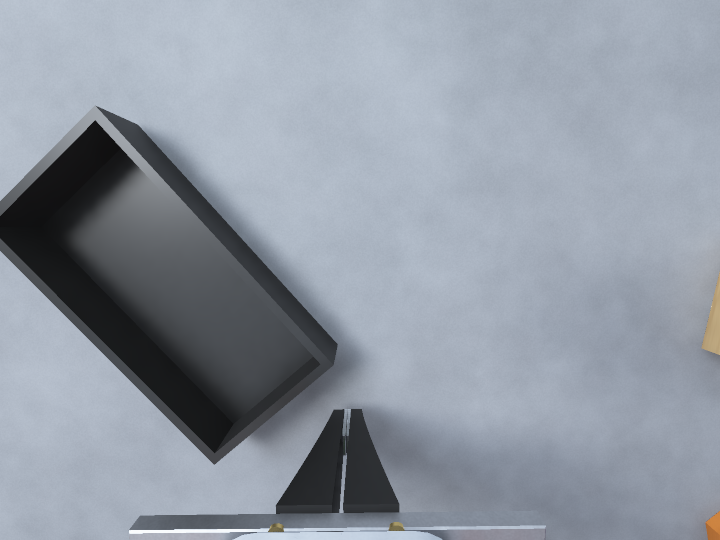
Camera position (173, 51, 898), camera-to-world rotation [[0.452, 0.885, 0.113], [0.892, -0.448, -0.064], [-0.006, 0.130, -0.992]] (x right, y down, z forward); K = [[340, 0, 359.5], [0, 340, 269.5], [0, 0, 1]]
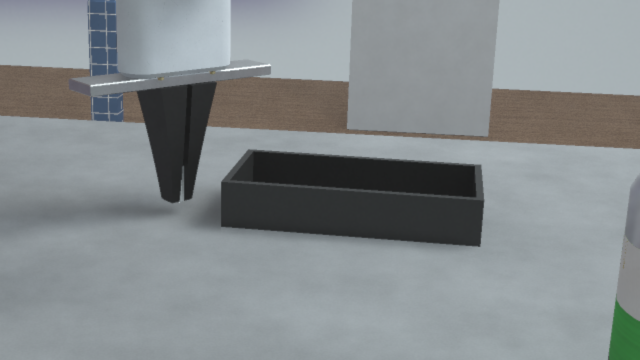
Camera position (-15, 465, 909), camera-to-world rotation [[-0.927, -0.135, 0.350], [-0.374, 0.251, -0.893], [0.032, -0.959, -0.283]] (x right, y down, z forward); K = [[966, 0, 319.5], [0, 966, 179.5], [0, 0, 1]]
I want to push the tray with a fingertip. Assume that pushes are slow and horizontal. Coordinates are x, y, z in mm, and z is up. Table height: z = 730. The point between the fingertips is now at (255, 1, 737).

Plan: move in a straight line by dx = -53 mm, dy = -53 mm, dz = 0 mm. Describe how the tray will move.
It slides, and turns clockwise by about 20° (seen from above).

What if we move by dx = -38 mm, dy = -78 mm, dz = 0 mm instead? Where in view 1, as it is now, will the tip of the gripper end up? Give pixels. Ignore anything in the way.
(177, 419)

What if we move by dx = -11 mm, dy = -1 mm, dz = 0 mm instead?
(337, 400)
